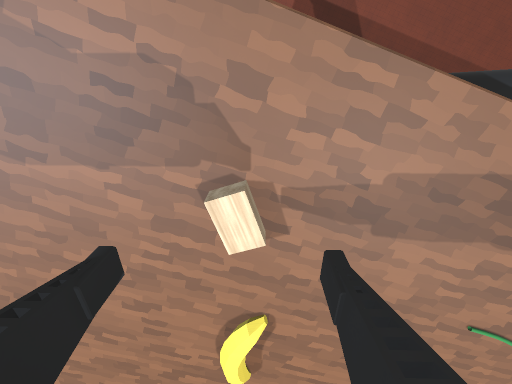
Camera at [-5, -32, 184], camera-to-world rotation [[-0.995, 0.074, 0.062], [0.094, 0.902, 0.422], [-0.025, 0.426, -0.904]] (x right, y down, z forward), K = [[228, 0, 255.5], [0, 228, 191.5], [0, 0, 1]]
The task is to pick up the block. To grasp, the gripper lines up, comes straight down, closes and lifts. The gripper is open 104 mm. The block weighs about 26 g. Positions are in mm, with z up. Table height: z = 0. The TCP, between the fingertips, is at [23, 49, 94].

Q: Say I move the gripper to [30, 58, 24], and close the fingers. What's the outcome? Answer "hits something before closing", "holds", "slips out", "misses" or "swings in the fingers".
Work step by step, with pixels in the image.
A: Open fingertips: [164, 210] and [292, 212]
Their height above the table: 24 mm
Way in: clear.
Between the pads: nothing. They close 2 mm short of it.
Answer: misses

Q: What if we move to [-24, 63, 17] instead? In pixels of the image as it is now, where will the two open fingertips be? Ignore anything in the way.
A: [232, 206] and [357, 208]

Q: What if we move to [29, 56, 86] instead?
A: [123, 261] and [307, 265]

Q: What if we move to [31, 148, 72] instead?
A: [169, 339] and [300, 342]

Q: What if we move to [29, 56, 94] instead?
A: [116, 271] and [310, 275]
